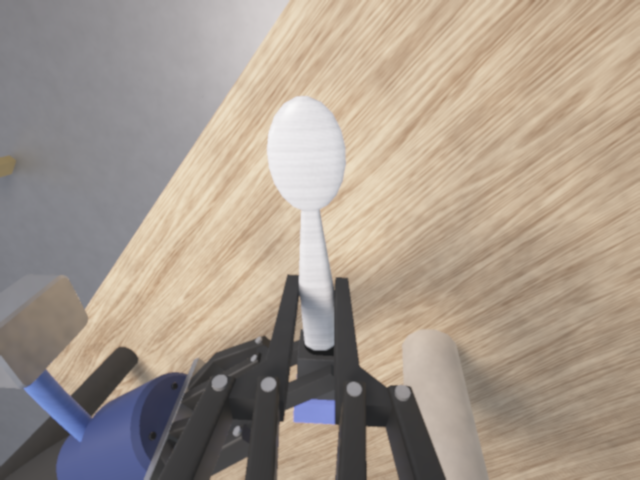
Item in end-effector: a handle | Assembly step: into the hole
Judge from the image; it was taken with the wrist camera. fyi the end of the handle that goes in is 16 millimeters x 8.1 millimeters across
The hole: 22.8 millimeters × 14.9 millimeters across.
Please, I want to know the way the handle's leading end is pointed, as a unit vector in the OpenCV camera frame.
[0.05, 0.84, 0.54]

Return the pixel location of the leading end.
(320, 346)

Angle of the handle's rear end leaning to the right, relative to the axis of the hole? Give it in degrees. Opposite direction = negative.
-6

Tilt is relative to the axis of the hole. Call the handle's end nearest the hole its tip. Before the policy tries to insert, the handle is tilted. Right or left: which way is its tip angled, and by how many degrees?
Right, 6 degrees

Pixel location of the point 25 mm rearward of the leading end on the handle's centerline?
(318, 311)

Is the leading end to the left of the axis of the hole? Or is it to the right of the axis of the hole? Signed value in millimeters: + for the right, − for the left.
-2.2

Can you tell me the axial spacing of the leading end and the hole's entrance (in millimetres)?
6.0

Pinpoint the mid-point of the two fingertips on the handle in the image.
(317, 285)

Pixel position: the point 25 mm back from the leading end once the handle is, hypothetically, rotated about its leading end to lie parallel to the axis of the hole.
(323, 311)

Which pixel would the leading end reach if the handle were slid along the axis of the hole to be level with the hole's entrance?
(320, 353)

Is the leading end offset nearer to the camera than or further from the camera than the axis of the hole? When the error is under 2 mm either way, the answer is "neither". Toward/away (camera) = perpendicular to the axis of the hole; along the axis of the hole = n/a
Nearer

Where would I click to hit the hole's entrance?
(324, 344)
